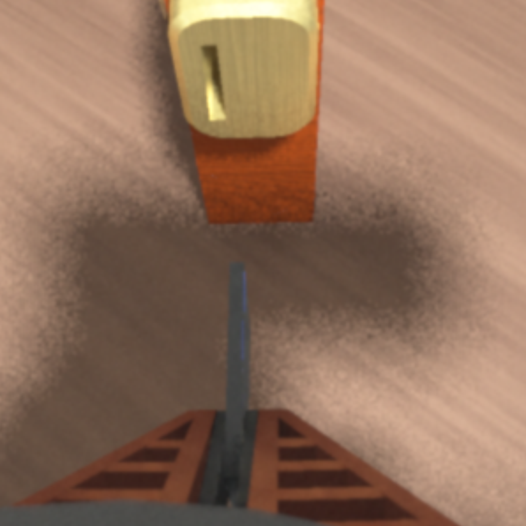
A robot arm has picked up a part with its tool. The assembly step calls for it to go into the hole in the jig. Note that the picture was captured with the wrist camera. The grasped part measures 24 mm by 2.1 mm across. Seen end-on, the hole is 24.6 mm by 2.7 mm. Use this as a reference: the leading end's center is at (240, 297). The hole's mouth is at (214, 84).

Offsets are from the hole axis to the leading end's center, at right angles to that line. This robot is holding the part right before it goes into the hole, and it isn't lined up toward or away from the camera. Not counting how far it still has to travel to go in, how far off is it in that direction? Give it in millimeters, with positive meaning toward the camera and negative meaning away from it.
+1.7 mm
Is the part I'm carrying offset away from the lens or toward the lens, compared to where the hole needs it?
It's offset toward the lens.
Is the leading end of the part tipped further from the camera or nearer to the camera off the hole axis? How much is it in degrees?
Further, 6 deg
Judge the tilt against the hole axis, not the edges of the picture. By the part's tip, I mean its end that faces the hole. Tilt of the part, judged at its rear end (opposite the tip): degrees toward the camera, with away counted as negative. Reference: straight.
6°
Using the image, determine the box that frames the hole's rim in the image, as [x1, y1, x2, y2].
[200, 44, 226, 119]
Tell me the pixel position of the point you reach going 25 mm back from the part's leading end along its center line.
(237, 453)
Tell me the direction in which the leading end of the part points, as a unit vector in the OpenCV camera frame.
[0.02, -0.89, 0.45]
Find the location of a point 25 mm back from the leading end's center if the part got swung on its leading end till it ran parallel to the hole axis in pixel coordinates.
(241, 457)
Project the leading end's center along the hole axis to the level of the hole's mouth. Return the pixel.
(239, 79)
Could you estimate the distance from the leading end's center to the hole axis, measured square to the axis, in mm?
4.7 mm
